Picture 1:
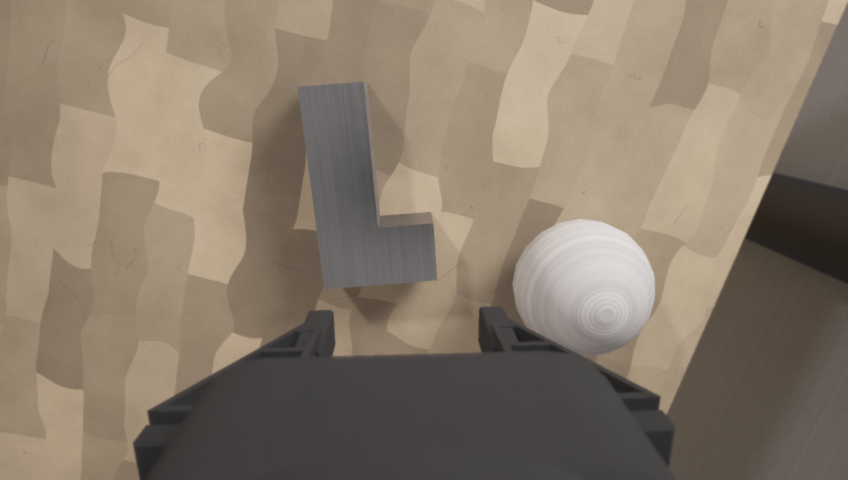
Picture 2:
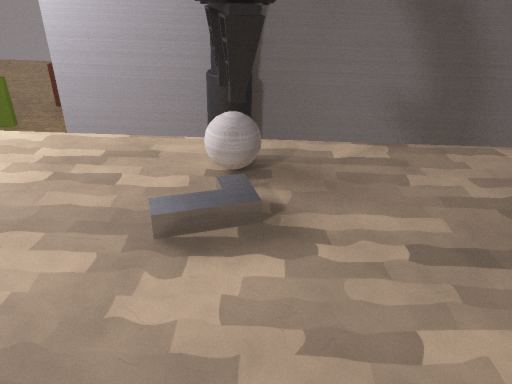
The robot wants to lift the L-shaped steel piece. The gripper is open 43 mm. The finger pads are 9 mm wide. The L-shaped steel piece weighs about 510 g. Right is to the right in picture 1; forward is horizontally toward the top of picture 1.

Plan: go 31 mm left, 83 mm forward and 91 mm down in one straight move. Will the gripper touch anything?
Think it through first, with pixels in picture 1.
Path of the gripper's tip: [406, 326] to [328, 50]
Height above the table: 100 mm to 9 mm
Nothing is in the way.
Answer: No
